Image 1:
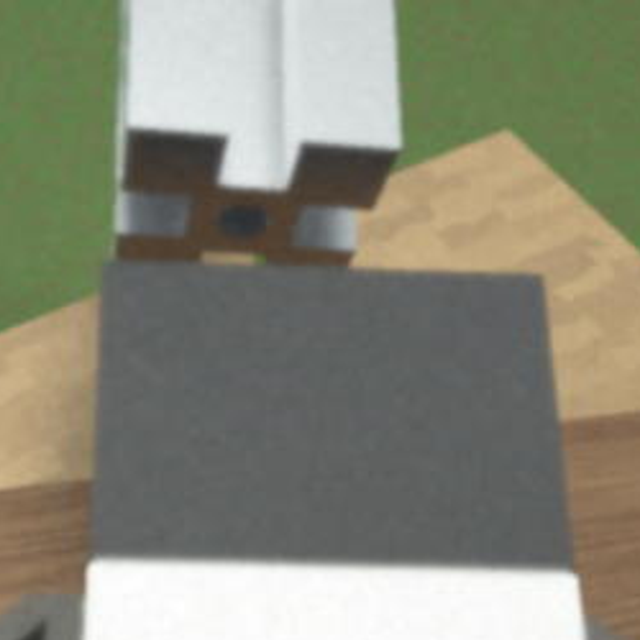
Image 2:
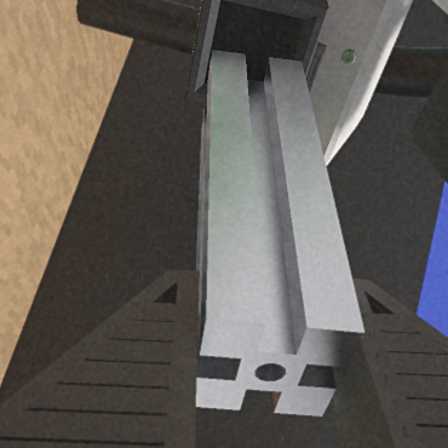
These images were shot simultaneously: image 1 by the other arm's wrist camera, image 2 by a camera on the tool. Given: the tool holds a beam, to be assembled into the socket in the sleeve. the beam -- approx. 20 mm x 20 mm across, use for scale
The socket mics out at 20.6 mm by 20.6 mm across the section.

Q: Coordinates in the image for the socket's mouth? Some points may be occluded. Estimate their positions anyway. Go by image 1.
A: (293, 378)
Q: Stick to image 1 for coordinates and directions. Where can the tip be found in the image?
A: (242, 221)
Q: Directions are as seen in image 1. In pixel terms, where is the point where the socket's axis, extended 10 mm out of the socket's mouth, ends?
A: (290, 267)
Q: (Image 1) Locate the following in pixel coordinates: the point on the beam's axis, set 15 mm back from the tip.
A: (241, 68)
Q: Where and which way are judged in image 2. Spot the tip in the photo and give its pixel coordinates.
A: (249, 98)
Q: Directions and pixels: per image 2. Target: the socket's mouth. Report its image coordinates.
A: (252, 56)
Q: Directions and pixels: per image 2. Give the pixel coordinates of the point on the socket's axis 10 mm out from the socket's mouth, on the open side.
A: (252, 74)
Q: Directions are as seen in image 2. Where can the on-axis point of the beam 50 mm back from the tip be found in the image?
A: (260, 240)
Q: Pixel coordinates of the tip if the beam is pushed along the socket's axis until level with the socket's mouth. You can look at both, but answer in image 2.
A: (249, 71)
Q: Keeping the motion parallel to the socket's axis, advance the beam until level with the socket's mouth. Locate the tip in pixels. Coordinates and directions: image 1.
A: (244, 376)
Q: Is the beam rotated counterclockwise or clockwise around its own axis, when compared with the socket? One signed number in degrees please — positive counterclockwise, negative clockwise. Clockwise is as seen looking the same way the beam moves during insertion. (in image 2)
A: 4
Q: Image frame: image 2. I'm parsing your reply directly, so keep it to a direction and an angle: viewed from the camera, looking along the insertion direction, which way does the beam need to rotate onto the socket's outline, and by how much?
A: clockwise 4°
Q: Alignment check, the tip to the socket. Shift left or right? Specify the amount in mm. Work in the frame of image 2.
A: Right, 0.9 mm
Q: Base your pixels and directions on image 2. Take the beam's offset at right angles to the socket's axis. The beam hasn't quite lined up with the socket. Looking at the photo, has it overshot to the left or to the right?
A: It has overshot to the left.
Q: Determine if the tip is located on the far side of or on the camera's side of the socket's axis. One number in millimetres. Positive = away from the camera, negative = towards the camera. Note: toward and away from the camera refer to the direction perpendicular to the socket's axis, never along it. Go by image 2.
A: 3.7
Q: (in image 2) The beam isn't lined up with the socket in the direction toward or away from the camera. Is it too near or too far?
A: Too far
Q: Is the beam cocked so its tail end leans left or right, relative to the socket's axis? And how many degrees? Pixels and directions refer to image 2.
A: Right, 2°
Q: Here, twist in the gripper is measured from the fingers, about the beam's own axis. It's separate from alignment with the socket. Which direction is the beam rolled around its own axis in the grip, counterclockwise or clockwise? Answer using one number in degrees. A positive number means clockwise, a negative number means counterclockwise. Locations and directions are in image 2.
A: 4
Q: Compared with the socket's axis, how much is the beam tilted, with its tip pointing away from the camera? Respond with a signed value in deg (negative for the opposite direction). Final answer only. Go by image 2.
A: -1
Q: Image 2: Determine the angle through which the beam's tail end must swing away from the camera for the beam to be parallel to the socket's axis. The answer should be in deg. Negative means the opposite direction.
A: -1
